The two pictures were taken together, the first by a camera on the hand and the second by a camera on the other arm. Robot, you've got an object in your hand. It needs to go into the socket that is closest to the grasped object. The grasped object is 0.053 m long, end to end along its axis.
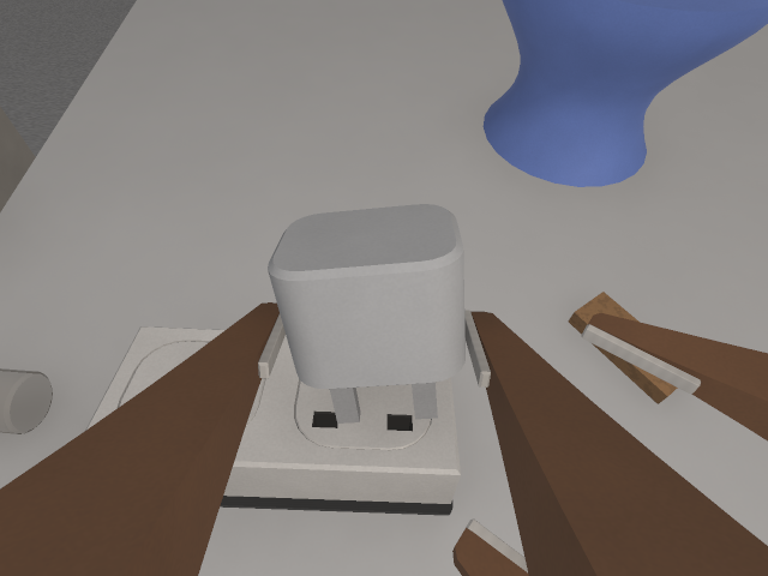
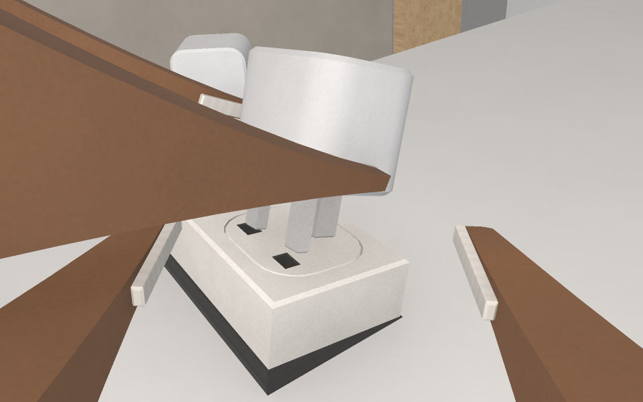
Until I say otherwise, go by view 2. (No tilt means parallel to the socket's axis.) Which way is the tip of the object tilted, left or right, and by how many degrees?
Left, 4 degrees
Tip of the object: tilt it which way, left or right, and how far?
4° to the right
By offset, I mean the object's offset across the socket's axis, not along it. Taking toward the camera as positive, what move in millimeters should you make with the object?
-7.1 mm
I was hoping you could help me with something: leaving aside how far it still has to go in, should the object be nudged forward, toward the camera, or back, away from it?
back
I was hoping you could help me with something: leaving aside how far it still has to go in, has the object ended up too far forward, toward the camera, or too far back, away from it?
forward
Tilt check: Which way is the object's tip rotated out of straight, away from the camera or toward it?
The tip is rotated 14° toward the camera.
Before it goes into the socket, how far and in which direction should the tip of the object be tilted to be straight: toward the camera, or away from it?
14° away from the camera
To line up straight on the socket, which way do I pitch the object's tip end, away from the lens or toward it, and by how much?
Away from the lens, 14°
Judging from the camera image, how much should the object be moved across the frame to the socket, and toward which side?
2.6 mm toward the left
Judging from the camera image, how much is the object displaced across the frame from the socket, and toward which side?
2.6 mm toward the right
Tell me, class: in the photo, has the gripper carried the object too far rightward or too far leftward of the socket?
It has carried it too far rightward.
